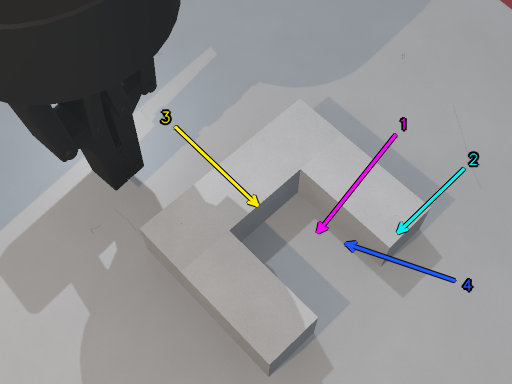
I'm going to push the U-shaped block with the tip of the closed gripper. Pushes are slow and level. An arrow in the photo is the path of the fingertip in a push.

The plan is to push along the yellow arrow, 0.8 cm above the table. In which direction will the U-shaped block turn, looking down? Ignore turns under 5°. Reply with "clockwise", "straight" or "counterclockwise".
straight
